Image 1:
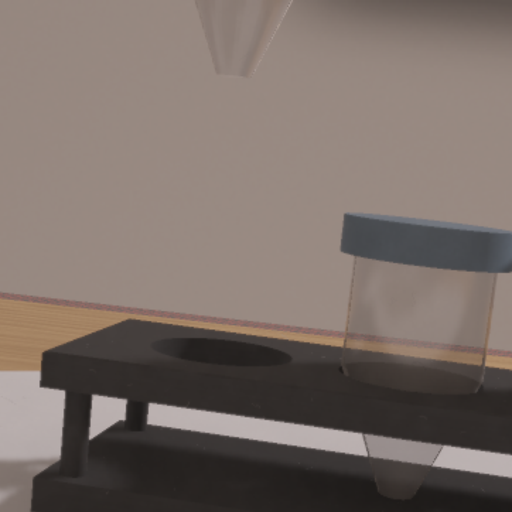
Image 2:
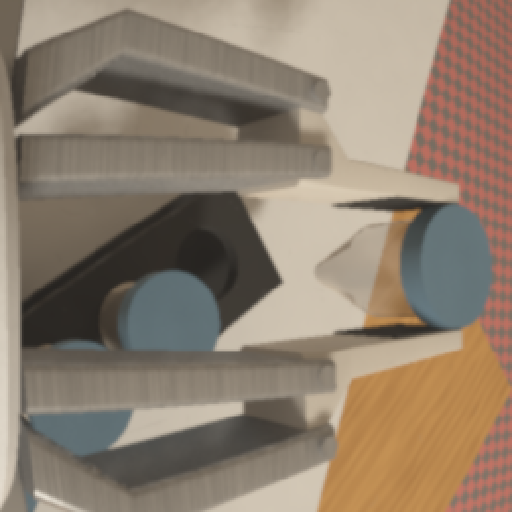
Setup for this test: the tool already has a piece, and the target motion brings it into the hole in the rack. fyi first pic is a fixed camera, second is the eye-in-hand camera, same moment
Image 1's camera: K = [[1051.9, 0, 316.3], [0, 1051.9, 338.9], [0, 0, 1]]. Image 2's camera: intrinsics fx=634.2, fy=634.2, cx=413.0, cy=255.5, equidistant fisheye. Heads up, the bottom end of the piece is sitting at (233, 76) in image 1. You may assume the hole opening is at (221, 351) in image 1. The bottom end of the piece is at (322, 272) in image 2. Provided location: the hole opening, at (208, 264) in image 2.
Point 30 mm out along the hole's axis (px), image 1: (236, 199)
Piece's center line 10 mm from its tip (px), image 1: (238, 25)
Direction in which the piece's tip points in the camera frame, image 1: [-0.11, 0.98, 0.16]
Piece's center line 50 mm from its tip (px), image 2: (449, 266)
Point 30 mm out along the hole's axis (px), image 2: (255, 261)
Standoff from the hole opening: 53.8 mm
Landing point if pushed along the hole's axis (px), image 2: (228, 277)
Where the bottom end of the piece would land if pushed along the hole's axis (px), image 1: (207, 341)

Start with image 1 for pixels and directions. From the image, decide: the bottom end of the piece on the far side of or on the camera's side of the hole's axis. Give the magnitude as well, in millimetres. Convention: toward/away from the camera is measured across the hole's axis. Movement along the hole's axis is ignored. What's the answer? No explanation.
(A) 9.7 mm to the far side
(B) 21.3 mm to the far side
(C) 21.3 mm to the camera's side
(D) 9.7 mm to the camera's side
A

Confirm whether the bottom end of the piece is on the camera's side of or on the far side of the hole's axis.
Far side

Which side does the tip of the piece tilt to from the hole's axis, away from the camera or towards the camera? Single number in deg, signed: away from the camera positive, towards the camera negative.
0

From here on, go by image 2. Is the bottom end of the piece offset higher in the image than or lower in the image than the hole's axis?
Lower
